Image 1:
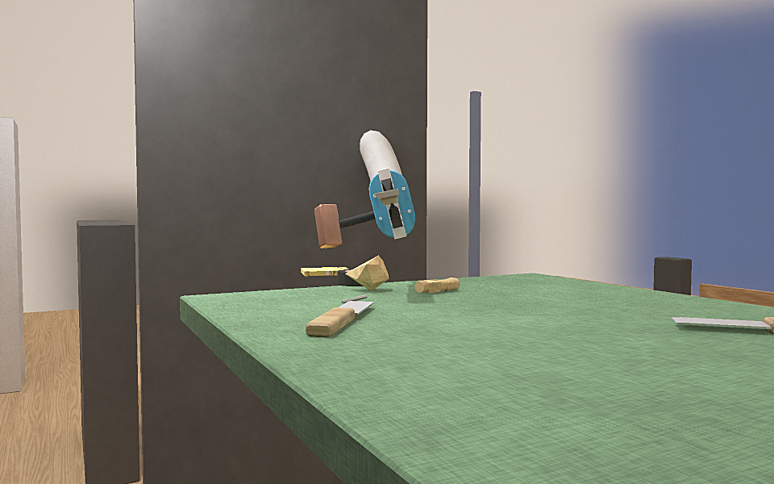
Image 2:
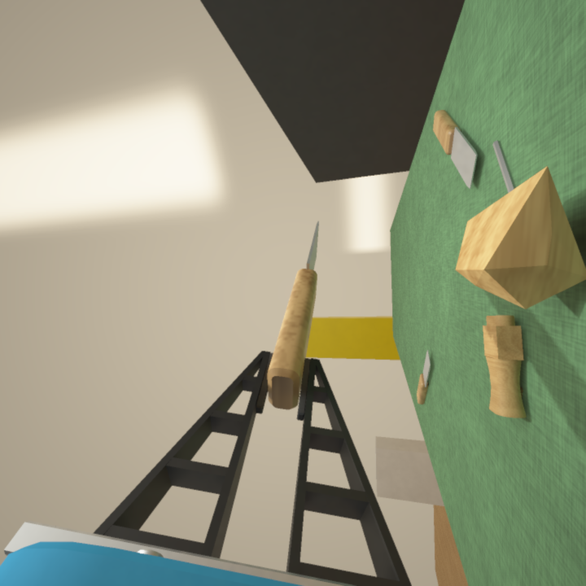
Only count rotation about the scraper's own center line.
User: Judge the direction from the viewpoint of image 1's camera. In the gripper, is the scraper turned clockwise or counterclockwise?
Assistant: clockwise
